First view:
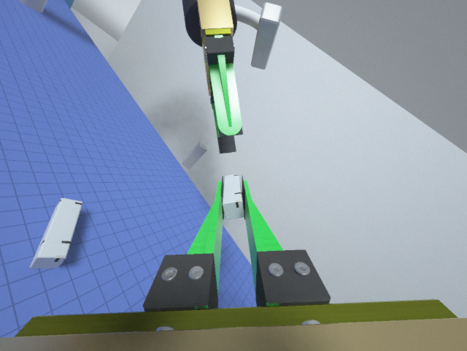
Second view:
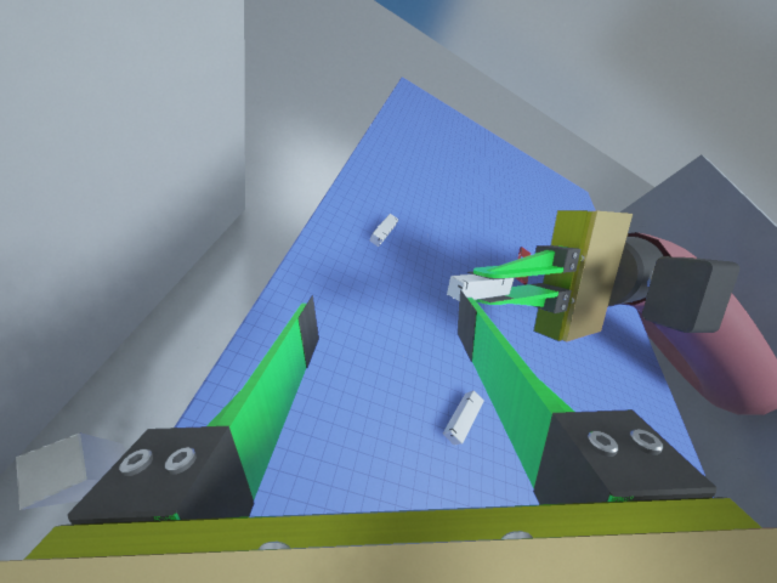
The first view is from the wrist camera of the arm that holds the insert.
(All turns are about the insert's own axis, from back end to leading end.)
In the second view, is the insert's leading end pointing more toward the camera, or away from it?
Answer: Toward

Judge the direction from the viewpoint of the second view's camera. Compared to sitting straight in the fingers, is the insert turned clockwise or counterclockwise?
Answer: Clockwise

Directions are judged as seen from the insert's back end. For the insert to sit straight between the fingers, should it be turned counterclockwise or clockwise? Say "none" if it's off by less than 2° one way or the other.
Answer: Clockwise

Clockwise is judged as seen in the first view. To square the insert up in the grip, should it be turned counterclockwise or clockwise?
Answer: Clockwise
